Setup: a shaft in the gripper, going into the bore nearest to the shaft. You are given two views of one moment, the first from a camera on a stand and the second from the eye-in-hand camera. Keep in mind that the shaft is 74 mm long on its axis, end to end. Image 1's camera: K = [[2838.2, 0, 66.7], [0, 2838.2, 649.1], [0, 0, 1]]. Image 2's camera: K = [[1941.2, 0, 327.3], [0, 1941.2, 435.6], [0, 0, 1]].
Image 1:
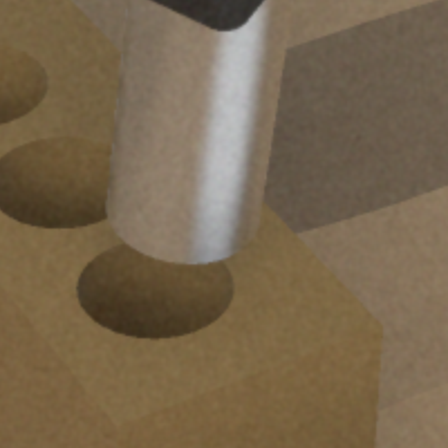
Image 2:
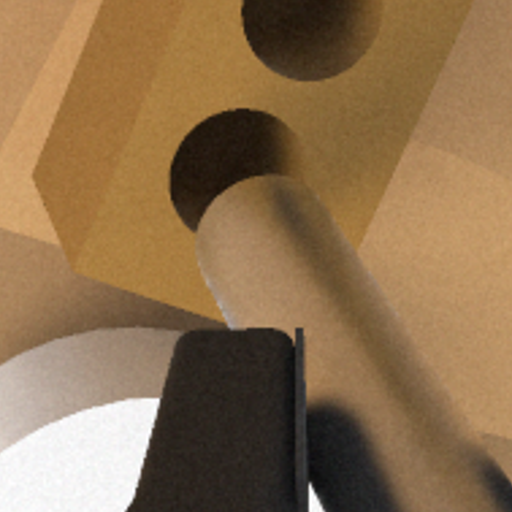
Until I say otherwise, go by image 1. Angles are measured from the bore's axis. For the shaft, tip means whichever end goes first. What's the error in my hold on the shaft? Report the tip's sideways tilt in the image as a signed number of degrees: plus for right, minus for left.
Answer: -5°
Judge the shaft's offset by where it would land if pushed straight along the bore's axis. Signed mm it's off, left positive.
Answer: -3 mm
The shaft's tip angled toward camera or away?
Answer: away
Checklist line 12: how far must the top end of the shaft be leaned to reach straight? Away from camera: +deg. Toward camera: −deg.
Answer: 3°
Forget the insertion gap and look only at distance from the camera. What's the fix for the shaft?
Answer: Move it away from the camera.
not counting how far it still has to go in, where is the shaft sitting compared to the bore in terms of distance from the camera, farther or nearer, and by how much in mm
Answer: nearer, 2 mm
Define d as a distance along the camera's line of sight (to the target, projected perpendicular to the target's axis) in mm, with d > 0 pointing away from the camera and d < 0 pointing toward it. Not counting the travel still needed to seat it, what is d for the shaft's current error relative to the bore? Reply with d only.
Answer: -2
